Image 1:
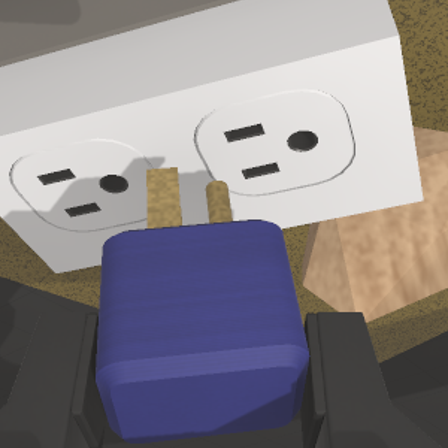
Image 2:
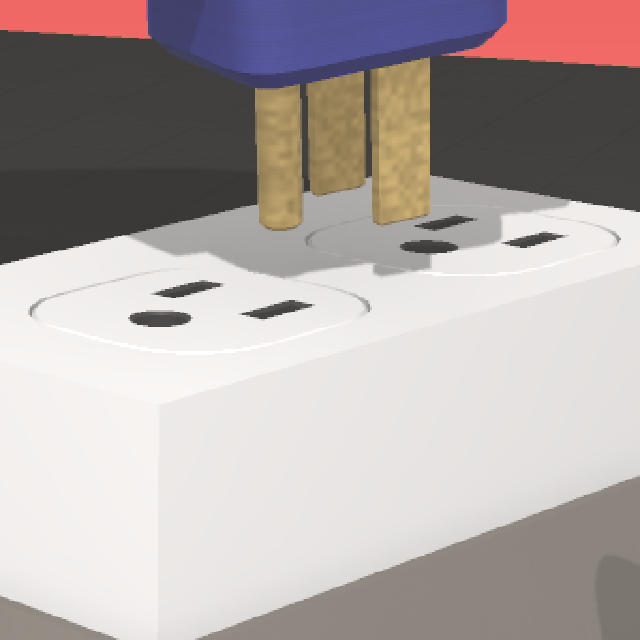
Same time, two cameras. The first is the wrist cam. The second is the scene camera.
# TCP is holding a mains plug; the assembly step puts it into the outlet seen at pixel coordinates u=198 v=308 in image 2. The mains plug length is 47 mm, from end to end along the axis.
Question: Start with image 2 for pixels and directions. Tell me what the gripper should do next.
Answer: Swing the mains plug's rear end 2.5 degrees right and 5.8 degrees away from the camera, pivoting on its tip. Roll it 17.5 degrees counterclockwise, as seen from its rear end. Move the mains plug 14 mm left and 14 mm toward the camera. Then push it straight in.
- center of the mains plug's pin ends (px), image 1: x=188, y=188
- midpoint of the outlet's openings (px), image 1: x=275, y=147
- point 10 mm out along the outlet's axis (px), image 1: x=279, y=183
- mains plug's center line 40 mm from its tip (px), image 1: x=203, y=366
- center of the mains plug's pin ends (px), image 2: x=328, y=214
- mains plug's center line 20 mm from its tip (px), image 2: x=324, y=34
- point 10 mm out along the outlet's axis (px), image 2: x=199, y=215
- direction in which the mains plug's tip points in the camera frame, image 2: [0.09, 0.92, 0.39]
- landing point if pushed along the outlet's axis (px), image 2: x=326, y=277
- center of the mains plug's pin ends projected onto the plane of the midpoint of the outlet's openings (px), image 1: x=189, y=163
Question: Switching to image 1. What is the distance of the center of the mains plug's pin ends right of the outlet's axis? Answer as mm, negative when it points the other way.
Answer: -19
